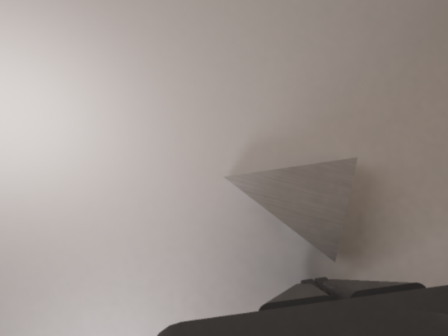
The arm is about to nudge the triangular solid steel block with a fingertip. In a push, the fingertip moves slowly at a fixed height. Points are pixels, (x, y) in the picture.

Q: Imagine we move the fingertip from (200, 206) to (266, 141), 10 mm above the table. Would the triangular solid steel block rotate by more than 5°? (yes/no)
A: yes
